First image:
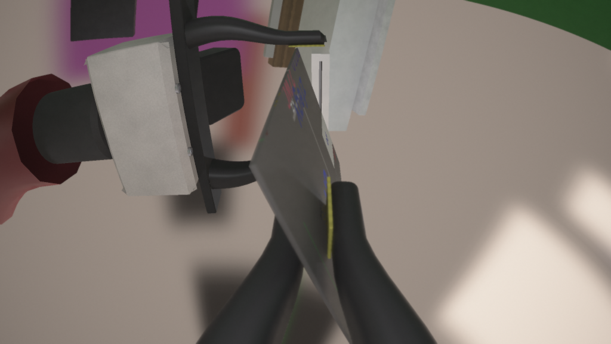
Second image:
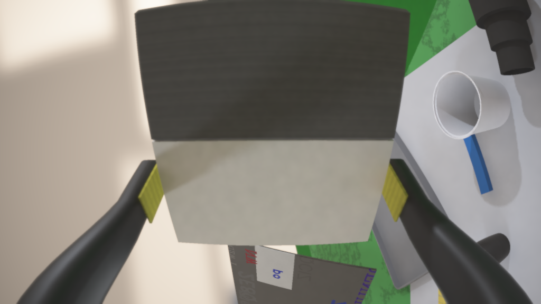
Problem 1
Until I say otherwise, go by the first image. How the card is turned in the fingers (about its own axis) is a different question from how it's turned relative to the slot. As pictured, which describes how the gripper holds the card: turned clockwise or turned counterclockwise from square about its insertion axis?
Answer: It's held turned counterclockwise from square.
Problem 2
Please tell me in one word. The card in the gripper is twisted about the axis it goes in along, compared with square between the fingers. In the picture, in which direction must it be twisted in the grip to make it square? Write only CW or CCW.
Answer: CW
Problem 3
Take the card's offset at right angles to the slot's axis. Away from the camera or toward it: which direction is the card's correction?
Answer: Away from the camera.
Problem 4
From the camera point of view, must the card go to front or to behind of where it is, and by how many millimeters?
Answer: To behind, 8.7 mm
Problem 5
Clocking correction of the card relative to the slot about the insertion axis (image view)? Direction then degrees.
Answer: CW 19 deg
